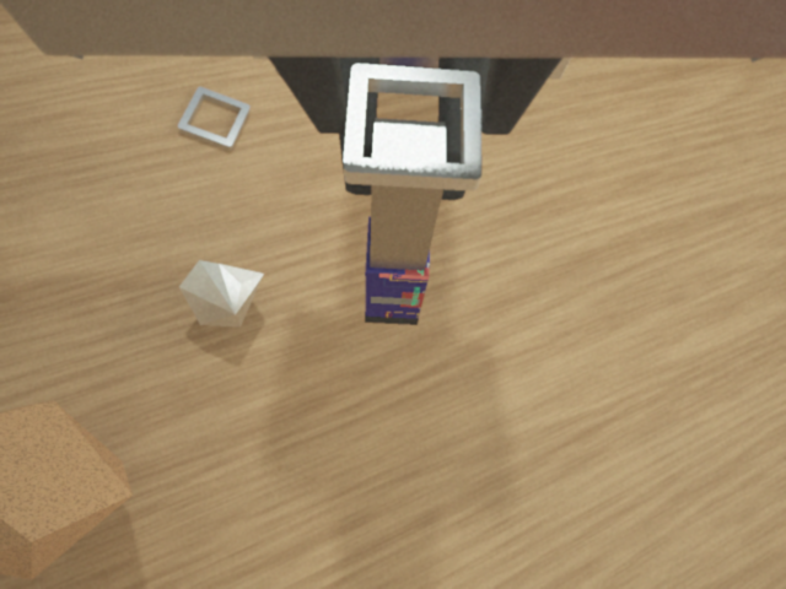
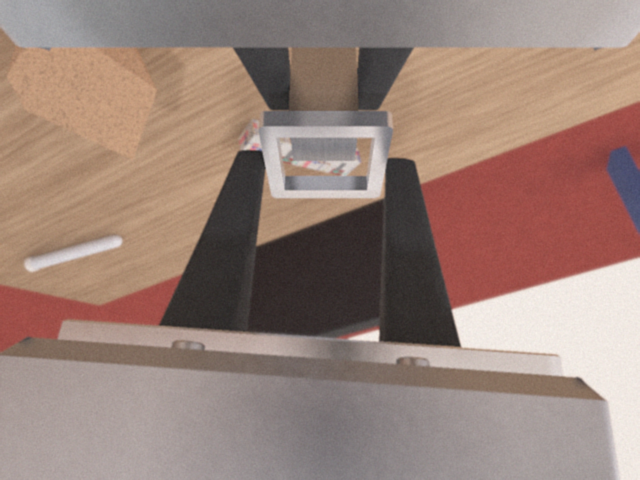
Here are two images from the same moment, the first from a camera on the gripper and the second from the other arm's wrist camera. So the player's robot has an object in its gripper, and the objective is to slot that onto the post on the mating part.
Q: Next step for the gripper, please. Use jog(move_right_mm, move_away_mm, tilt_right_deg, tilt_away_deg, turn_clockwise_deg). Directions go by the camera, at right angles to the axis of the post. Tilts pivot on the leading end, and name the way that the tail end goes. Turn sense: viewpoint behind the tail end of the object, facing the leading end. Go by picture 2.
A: jog(-0.5, 1.4, 0, 0, 0)

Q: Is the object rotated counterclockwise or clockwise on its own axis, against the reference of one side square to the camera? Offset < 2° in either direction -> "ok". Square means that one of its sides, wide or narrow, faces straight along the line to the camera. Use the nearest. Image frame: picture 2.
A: ok

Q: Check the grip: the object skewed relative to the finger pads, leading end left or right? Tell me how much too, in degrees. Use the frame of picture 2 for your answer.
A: 4.2° left
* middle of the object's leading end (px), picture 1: [413, 133]
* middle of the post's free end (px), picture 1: [409, 149]
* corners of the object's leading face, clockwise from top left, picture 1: [352, 78], [475, 86], [478, 192], [343, 184]
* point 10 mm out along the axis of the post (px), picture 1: [412, 119]
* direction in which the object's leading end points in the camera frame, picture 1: [-0.06, 0.37, 0.93]
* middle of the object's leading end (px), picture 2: [325, 150]
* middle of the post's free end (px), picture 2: [323, 141]
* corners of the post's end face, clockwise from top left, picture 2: [288, 119], [359, 119], [355, 161], [293, 161]
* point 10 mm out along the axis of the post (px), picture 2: [323, 175]
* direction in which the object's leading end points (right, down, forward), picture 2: [0.00, -0.90, 0.43]
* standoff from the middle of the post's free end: 3.9 mm
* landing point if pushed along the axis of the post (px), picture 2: [325, 137]
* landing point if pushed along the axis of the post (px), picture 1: [411, 144]

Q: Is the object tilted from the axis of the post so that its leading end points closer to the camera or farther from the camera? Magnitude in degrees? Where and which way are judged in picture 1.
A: 0.0°
